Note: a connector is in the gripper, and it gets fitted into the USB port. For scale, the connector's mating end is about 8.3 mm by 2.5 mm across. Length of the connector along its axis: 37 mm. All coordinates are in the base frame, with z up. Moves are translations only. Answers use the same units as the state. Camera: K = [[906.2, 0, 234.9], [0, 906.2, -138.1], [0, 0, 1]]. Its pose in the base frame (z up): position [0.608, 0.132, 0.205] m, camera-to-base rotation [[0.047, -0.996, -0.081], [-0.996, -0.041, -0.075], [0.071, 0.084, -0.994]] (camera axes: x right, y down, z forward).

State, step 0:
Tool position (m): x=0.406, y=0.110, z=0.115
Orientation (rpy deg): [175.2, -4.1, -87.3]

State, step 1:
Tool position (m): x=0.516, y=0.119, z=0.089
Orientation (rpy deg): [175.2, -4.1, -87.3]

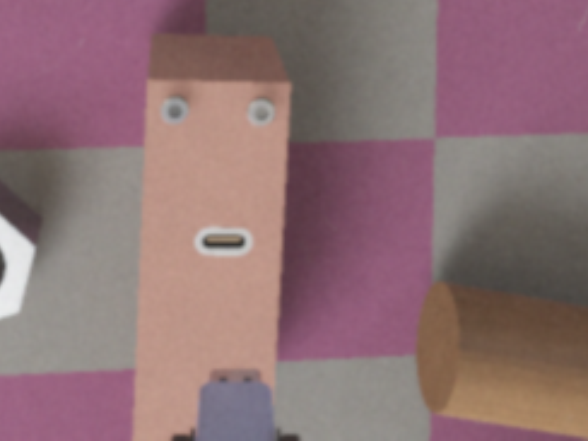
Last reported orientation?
[175.2, -4.1, -87.3]
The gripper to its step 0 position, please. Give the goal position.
x=0.406, y=0.110, z=0.115
